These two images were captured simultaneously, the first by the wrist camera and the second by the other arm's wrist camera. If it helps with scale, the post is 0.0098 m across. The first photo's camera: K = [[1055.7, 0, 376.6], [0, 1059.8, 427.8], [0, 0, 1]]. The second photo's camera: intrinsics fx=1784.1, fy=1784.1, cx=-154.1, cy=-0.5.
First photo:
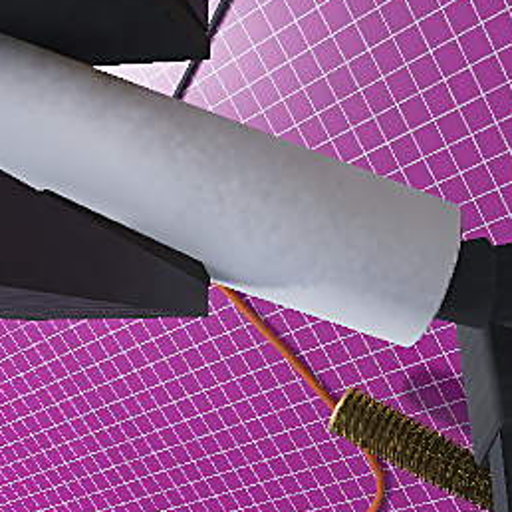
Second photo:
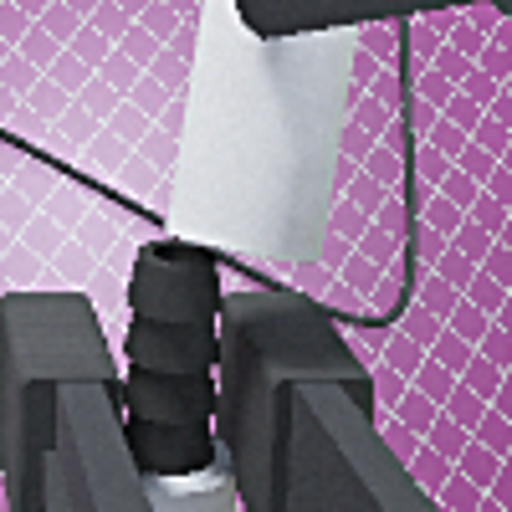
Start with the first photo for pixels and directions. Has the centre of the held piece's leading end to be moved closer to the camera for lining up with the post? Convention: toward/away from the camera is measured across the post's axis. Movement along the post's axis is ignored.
No
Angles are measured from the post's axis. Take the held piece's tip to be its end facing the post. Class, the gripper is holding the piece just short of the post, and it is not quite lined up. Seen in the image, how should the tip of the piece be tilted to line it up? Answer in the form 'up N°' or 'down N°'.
up 17°
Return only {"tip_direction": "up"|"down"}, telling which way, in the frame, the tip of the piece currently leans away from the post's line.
{"tip_direction": "down"}
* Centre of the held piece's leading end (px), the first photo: [432, 276]
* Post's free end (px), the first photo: [434, 281]
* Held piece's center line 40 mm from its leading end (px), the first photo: [25, 131]
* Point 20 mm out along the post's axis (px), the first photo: [245, 275]
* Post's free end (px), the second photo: [176, 253]
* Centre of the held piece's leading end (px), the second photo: [241, 247]
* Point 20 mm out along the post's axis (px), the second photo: [186, 60]
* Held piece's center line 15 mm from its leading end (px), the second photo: [267, 93]
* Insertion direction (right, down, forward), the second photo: [0.00, 0.97, 0.25]
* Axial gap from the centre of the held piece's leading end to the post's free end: 2.4 mm
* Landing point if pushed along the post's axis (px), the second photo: [240, 270]
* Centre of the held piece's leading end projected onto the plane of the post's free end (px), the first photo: [455, 277]
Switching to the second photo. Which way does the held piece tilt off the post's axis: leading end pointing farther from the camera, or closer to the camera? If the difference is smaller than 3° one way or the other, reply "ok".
Closer
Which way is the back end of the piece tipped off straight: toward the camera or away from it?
The back end is tipped away from the camera.
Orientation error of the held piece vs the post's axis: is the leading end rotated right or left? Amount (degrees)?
Left, 6°
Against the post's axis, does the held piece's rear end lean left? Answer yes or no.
No
